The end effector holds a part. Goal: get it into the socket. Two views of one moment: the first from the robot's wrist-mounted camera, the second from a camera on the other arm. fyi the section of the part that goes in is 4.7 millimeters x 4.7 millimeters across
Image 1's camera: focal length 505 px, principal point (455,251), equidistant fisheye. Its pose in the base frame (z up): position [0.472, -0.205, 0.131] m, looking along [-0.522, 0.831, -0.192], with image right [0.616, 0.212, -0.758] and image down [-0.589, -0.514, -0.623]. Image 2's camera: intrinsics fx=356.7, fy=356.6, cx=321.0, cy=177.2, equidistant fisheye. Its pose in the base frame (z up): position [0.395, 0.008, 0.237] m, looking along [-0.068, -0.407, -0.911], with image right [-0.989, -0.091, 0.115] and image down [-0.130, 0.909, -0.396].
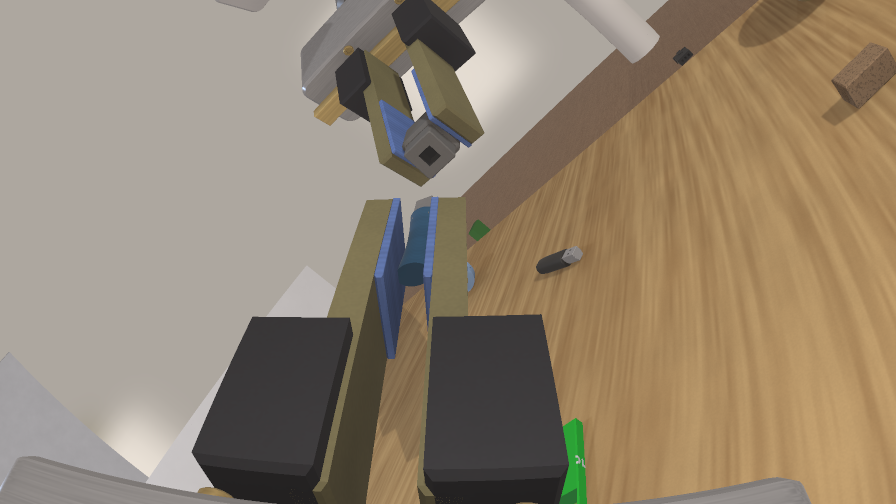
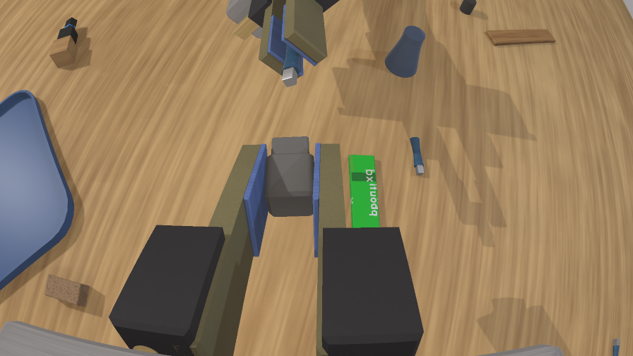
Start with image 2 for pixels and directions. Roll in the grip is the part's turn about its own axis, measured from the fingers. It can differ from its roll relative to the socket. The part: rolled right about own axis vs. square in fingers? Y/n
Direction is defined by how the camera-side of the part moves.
Yes
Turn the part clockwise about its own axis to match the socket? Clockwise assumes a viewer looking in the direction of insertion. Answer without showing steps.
No
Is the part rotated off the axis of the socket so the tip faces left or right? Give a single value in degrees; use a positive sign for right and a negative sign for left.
-4
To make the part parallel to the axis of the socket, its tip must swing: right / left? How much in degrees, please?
4° right
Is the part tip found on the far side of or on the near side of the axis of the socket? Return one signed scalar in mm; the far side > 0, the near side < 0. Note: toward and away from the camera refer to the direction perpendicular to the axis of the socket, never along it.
1.1
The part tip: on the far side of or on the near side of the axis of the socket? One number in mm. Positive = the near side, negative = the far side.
-1.1
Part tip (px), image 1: (428,204)
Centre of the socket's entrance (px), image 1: (429,155)
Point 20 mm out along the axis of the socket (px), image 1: (426,180)
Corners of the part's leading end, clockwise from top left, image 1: (416,200), (432,194), (439,209), (424,214)
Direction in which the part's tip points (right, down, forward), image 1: [0.06, -0.57, 0.82]
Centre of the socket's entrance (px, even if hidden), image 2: (291,147)
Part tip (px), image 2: (289,82)
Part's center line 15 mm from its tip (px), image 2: (291,60)
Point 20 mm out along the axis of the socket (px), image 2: (291,107)
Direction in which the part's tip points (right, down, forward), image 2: [-0.02, 0.85, -0.53]
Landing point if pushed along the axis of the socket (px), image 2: (288,149)
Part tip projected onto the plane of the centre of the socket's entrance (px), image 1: (434,155)
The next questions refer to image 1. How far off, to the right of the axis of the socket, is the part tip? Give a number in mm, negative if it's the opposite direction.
1.5
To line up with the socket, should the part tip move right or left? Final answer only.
Left
